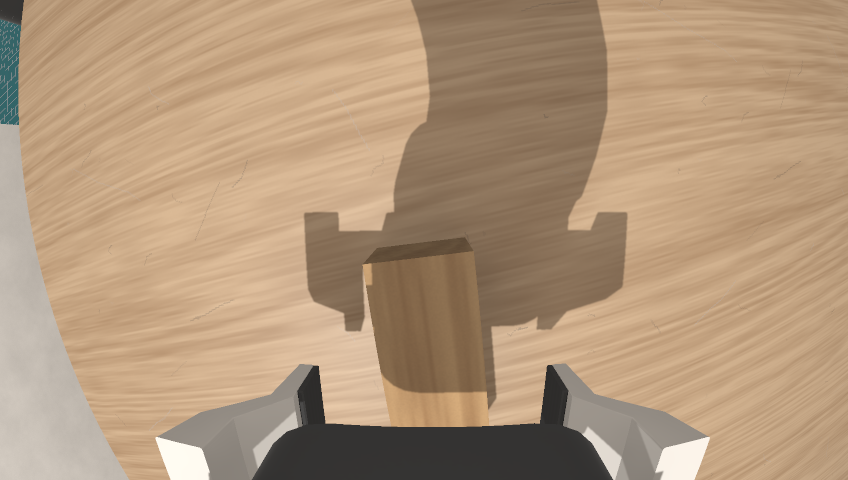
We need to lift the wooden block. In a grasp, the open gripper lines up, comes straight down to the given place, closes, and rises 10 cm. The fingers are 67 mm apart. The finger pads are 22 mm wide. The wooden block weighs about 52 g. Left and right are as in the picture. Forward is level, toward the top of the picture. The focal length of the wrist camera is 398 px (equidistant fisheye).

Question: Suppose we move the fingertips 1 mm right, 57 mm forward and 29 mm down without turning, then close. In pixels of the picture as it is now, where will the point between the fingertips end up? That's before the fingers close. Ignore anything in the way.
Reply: [436, 202]

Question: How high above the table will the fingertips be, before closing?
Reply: 16 mm

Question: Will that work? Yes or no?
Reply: No

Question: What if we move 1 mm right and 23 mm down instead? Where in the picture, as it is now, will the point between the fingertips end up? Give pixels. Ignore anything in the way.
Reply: [435, 367]
